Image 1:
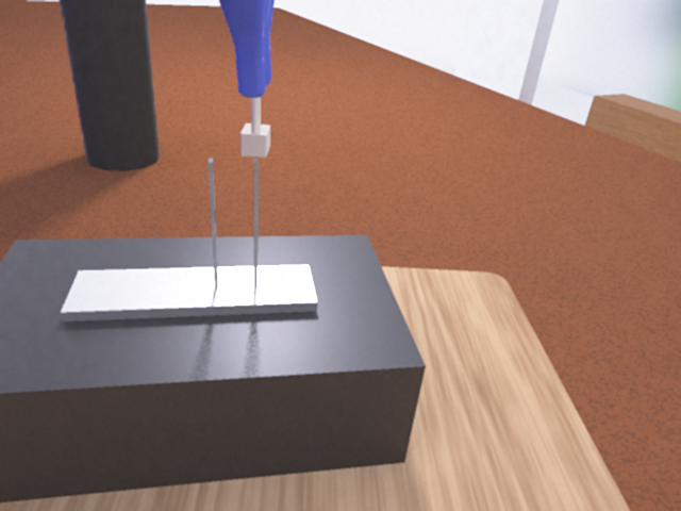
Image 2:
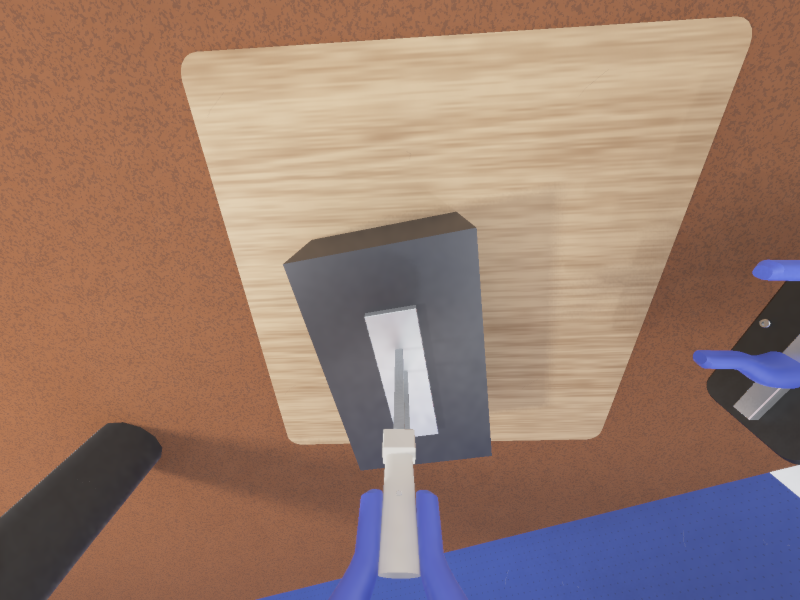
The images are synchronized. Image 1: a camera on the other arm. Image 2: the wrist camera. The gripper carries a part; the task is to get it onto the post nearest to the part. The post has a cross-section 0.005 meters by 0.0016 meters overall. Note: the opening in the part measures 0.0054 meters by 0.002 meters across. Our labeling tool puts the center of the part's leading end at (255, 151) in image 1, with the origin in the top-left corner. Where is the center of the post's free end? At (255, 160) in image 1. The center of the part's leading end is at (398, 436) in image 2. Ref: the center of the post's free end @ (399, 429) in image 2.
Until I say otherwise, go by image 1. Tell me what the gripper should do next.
Roll the part 10° anticlockwise, as seen from its back end. Then slide it straight on.

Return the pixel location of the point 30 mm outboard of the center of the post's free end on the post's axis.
(255, 88)

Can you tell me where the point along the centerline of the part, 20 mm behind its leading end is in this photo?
(255, 103)

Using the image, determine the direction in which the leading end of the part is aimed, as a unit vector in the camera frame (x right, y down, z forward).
[-0.08, 0.86, 0.51]

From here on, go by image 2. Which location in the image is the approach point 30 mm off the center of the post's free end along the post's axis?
(399, 497)

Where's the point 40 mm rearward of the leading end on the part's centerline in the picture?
(399, 543)

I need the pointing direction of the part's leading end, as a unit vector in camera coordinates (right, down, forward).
[0.01, -0.44, 0.90]

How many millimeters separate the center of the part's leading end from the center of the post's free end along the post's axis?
4 mm

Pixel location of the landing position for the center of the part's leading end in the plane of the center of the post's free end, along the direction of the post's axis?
(398, 429)

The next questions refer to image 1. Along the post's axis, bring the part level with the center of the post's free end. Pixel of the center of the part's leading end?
(255, 160)
